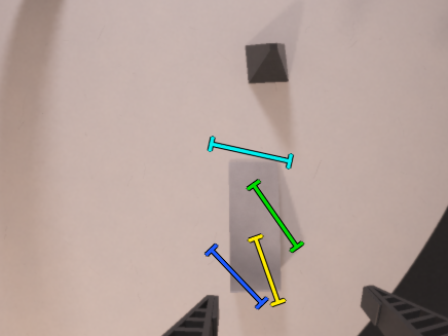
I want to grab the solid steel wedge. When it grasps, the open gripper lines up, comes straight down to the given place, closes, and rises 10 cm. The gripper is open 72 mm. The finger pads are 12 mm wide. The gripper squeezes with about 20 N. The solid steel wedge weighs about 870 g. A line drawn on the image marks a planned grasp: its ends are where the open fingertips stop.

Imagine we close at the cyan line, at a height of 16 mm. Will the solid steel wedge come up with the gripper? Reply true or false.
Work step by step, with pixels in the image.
Open fingertips: (211, 143) and (289, 161)
Way in: clear.
Between the pads: nothing. They close 12 mm short of it.
Answer: false
